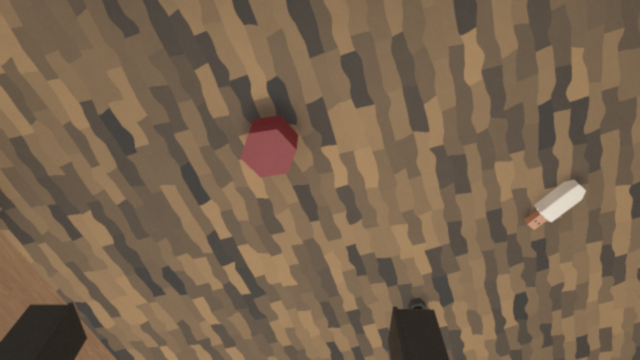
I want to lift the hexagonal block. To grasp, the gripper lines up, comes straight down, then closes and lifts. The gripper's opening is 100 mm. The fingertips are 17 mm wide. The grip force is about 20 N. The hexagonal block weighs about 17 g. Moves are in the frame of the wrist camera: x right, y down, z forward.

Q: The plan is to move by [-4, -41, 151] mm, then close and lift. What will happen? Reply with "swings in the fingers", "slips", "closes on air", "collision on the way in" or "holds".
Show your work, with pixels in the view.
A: Open fingertips: [201, 186] and [346, 188]
Their height above the table: 9 mm
Way in: clear.
Between the pads: nothing. They close 8 mm to the side of it.
Answer: closes on air

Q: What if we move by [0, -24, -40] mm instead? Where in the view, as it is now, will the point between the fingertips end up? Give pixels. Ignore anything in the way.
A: [199, 277]

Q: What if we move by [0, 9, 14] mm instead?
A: [243, 333]

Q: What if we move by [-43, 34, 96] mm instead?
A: [193, 323]

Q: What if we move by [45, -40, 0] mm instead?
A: [373, 199]
